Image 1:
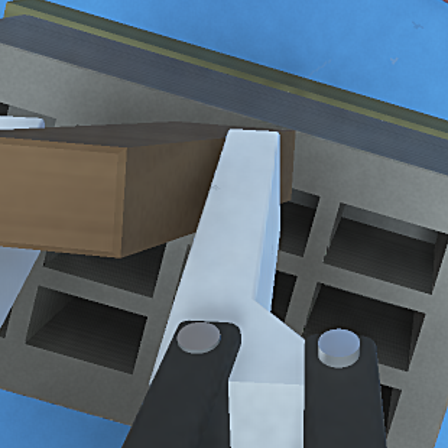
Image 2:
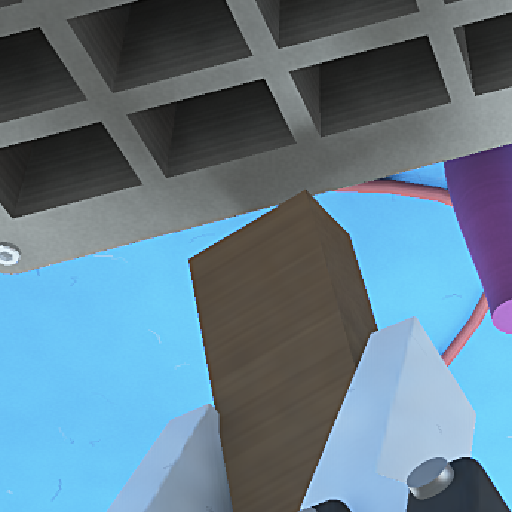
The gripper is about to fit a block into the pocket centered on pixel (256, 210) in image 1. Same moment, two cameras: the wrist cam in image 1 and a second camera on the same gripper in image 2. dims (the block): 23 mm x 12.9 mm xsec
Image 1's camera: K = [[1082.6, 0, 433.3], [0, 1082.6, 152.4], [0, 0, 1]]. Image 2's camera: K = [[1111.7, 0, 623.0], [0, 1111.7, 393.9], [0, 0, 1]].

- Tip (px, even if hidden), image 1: [234, 160]
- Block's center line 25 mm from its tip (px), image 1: [187, 168]
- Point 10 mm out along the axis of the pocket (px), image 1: [247, 223]
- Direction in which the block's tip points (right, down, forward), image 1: [0.13, -0.05, 0.99]
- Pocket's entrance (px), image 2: [213, 129]
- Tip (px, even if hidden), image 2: [269, 243]
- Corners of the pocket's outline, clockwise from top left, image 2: [126, 114], [264, 78], [296, 143], [166, 178]
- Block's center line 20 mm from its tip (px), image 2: [290, 329]
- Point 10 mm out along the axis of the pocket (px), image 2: [210, 165]
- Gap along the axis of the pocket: 17 mm
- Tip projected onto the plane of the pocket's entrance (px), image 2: [272, 182]
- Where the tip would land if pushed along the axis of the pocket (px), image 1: [251, 144]
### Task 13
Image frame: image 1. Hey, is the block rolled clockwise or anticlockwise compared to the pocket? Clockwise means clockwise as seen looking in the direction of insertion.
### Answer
Anticlockwise
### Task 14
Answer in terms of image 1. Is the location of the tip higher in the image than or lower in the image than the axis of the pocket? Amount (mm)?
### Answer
14 mm higher
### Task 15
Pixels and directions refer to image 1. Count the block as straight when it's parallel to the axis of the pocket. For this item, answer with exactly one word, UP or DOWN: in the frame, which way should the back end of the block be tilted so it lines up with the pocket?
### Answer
DOWN
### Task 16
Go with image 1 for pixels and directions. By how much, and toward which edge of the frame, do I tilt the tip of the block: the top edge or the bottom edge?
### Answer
8° toward the top edge
